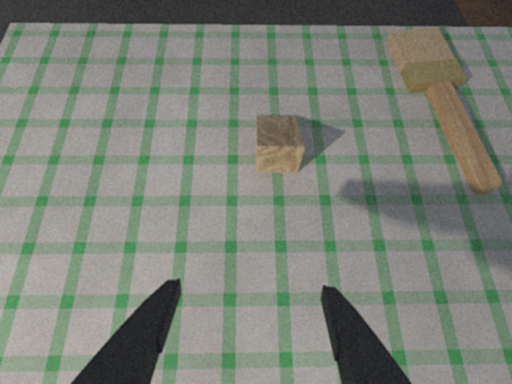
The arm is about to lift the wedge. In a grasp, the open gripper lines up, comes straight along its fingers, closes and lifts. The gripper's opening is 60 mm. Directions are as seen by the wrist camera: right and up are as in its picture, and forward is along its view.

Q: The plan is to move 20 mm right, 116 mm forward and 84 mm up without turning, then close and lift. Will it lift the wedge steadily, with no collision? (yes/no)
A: yes

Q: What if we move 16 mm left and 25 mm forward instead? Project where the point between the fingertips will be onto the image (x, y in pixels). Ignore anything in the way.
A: (220, 273)

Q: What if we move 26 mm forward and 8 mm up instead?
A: (252, 257)
